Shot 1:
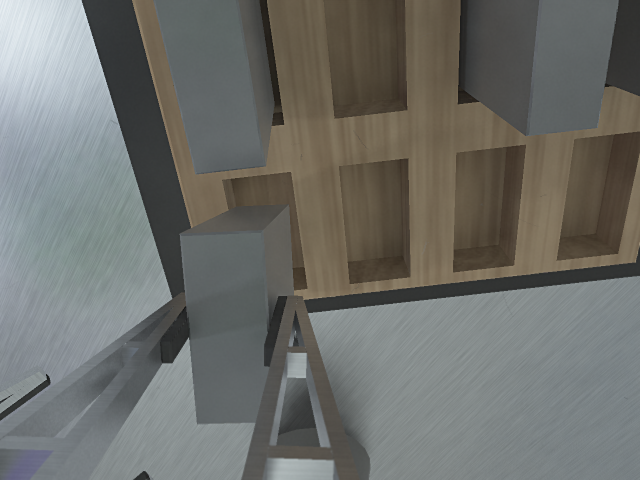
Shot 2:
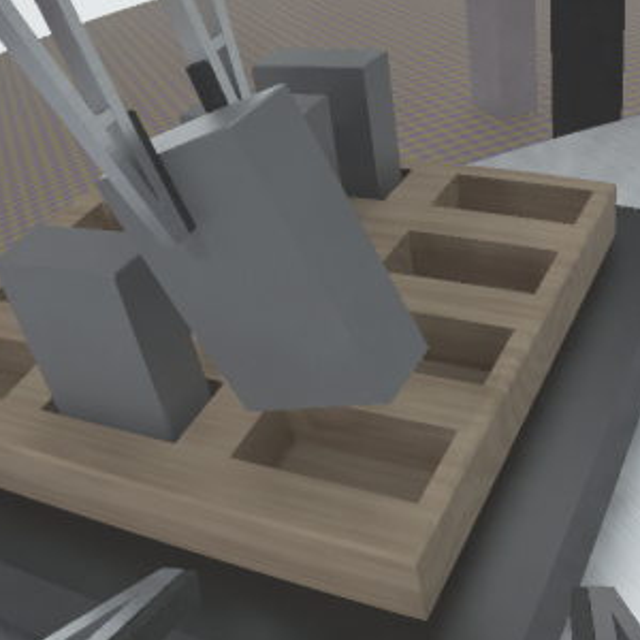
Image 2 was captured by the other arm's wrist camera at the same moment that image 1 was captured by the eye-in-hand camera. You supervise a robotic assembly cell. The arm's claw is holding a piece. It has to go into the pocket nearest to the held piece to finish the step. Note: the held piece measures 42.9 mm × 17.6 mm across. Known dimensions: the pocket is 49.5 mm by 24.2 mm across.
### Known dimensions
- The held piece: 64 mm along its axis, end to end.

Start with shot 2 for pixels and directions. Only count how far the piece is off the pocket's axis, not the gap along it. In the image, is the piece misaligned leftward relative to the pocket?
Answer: No
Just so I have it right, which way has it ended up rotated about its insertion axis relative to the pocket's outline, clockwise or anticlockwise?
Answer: Clockwise
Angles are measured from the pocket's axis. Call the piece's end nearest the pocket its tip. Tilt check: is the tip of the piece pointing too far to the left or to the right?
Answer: right
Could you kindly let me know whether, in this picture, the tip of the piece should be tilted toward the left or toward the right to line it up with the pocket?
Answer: The tip should be tilted toward the left.
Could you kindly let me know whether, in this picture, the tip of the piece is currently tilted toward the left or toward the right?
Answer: The tip is tilted toward the right.
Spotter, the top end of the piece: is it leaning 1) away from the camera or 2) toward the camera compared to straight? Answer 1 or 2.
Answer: 1
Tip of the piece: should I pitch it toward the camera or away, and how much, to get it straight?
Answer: Away, 11°
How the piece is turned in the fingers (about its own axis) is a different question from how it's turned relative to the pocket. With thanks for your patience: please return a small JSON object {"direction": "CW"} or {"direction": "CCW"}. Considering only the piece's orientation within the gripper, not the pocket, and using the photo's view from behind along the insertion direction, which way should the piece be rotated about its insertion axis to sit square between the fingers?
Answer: {"direction": "CW"}
